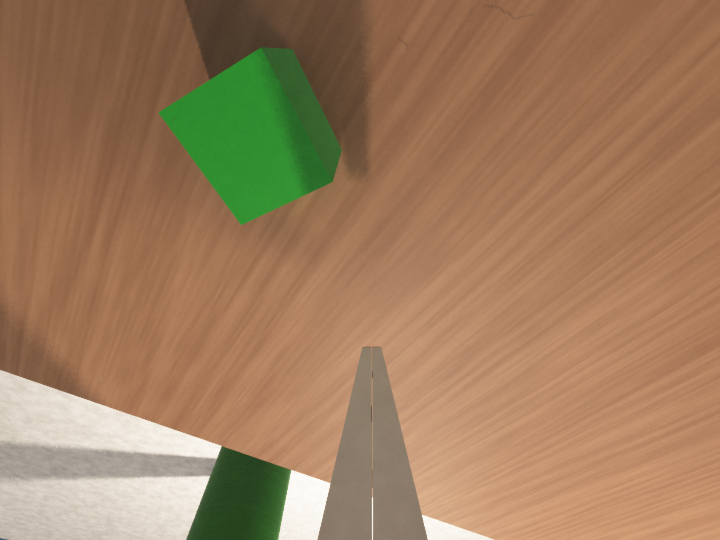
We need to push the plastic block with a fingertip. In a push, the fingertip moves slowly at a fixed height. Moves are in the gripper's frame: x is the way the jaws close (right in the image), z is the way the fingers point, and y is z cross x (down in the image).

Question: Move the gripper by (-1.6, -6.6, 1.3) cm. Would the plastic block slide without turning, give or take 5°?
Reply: No

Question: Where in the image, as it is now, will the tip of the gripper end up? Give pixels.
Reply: (301, 147)

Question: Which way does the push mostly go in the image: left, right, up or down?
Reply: up

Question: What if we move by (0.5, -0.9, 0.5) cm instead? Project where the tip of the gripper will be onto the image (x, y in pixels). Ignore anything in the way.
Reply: (387, 321)

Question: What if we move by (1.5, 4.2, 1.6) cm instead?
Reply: (404, 368)
